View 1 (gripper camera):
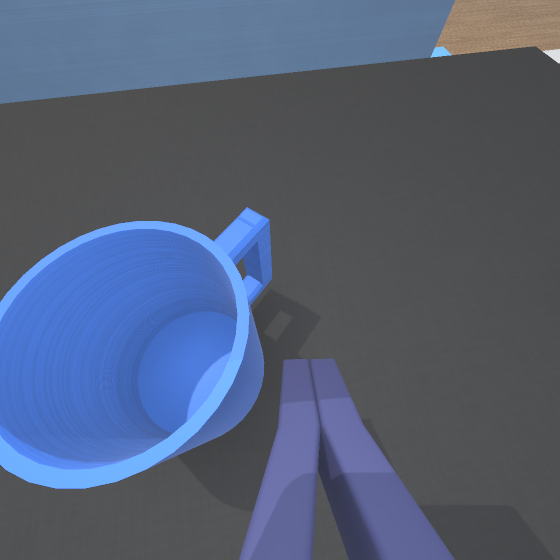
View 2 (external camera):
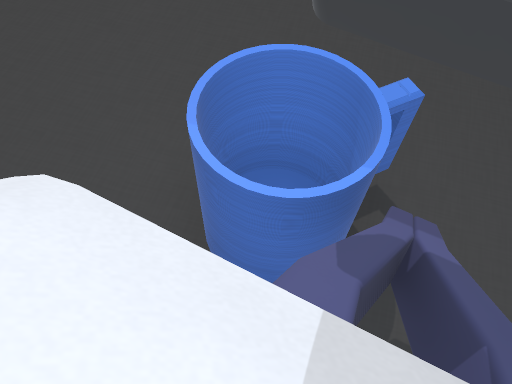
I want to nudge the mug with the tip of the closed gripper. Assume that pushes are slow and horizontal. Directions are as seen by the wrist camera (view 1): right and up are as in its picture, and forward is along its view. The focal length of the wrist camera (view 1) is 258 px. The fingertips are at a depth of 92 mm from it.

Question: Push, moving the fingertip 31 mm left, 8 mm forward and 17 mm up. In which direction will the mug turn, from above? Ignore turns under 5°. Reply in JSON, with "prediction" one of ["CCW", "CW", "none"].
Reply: {"prediction": "CCW"}

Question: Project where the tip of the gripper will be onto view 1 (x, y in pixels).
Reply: (227, 329)

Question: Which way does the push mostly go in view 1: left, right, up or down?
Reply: left
